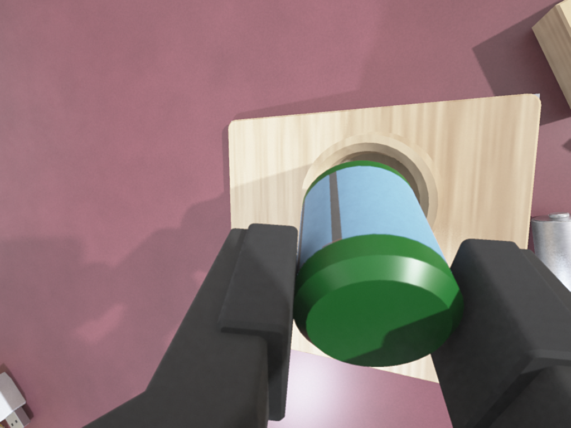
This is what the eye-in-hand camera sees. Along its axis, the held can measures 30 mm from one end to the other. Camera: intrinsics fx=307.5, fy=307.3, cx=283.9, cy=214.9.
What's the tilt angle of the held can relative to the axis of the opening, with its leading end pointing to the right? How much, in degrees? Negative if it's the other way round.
-15
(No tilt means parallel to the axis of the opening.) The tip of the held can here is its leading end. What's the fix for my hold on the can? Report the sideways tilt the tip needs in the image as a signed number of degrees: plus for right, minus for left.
15°
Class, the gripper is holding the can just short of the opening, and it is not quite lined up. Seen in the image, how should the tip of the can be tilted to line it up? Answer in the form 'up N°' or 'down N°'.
down 27°
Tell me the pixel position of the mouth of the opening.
(363, 203)
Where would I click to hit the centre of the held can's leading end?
(355, 205)
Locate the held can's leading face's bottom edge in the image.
(352, 239)
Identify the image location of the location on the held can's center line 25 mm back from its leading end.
(371, 300)
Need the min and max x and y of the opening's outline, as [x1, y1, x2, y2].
[314, 150, 419, 253]
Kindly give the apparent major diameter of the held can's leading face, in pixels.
90 px
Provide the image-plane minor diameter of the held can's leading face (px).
73 px
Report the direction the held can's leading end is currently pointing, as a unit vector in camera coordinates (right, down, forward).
[0.10, -0.57, 0.82]
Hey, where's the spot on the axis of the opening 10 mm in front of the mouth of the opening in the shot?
(355, 207)
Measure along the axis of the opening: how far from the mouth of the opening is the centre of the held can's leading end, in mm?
Unclear when looking along the axis: probably 5 to 16 mm. A side view would help.
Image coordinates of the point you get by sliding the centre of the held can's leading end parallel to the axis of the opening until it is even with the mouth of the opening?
(360, 202)
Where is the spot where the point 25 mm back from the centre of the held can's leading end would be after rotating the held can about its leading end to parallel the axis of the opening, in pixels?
(322, 222)
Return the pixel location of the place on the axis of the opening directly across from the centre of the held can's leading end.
(358, 205)
